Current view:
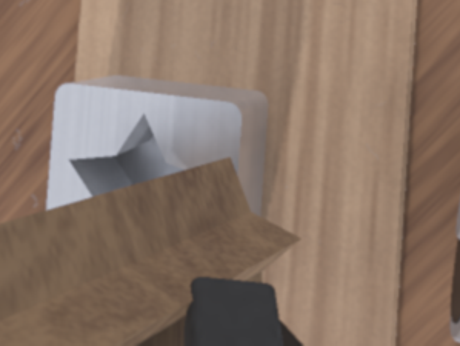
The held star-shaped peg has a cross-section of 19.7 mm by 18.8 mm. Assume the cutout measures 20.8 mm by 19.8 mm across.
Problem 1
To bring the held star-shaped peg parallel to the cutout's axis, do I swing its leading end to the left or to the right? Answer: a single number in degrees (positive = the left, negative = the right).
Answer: 14.7

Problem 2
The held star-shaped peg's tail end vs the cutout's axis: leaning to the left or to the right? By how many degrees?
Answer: Left, 14.7 degrees
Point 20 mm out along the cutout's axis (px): (71, 236)
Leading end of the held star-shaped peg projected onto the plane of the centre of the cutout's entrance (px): (234, 232)
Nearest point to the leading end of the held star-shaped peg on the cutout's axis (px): (126, 203)
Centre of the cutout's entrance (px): (137, 196)

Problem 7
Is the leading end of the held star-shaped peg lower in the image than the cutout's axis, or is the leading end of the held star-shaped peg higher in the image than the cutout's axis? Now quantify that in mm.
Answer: Lower, 3.5 mm

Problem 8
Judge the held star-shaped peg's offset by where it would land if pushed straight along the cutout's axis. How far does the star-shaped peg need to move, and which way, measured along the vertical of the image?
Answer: 3.5 mm toward the top

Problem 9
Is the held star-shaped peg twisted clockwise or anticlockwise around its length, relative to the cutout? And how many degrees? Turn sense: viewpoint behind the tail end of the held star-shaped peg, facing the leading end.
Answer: Clockwise, 1.6 degrees
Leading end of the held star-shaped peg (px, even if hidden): (227, 241)
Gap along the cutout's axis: 3.9 mm
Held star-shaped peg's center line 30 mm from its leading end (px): (62, 319)

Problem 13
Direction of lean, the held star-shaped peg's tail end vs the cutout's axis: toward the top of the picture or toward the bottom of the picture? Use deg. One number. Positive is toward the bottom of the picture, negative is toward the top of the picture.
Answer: -0.4
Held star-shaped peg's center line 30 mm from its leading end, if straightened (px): (139, 338)
